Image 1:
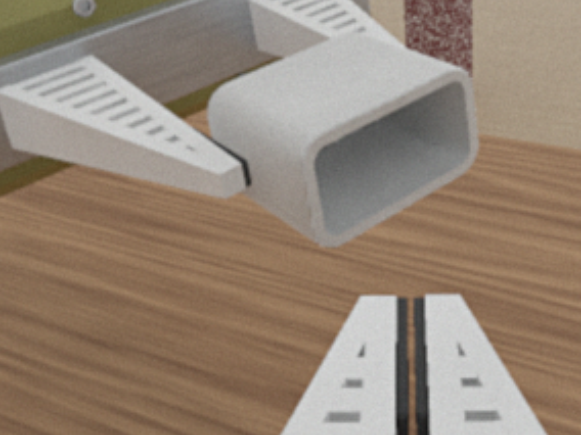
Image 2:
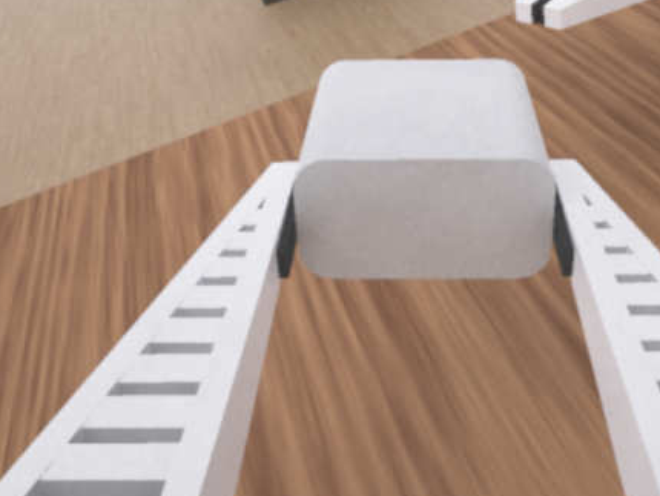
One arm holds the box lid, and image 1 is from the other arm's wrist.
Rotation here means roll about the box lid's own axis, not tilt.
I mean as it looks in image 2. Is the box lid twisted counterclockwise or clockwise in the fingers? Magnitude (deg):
0°
